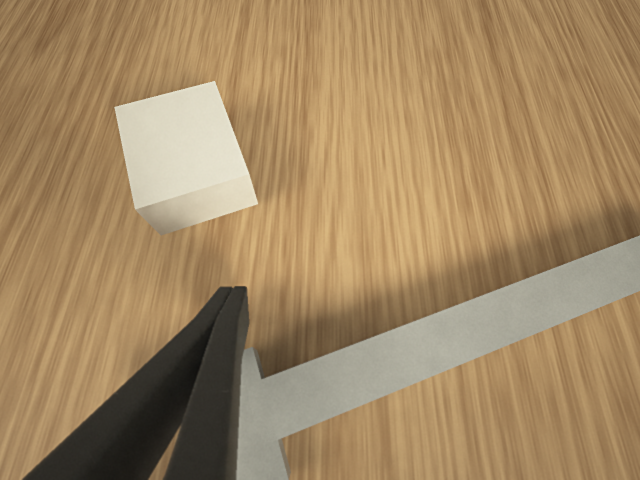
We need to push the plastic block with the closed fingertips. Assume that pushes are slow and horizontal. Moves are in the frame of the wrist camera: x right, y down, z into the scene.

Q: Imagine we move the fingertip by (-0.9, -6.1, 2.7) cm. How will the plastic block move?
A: It slides, and turns counterclockwise by about 20° (seen from above).
